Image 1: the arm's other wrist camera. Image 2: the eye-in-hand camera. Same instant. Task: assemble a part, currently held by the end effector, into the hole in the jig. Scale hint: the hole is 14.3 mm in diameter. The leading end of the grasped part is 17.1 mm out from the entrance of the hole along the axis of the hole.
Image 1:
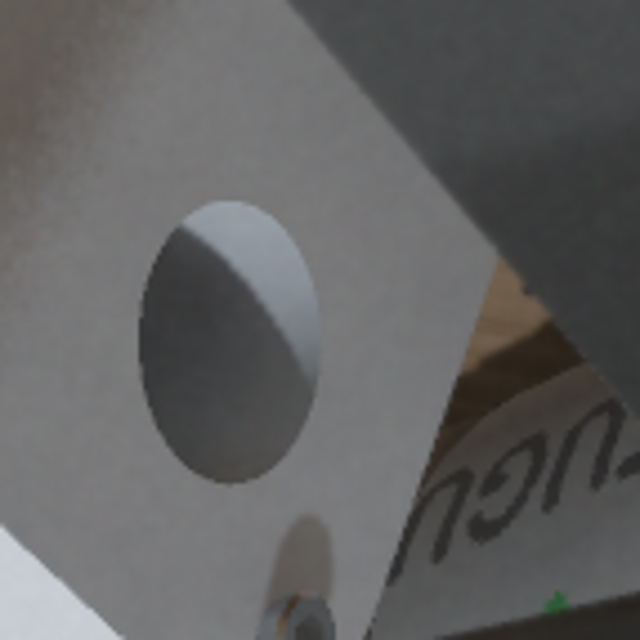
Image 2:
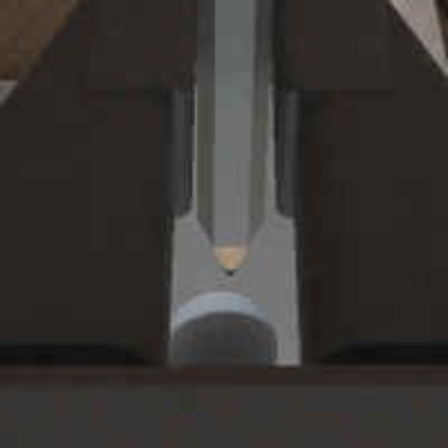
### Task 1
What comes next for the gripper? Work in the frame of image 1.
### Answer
It's lined up and straight, so push it straight in.
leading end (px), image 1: [525, 288]
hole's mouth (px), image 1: [234, 339]
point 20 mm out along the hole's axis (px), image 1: [571, 255]
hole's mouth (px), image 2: [220, 347]
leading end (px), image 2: [229, 273]
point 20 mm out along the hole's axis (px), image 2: [223, 253]
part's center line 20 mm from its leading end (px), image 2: [231, 166]
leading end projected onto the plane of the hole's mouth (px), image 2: [227, 352]
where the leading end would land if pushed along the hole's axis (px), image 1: [238, 360]
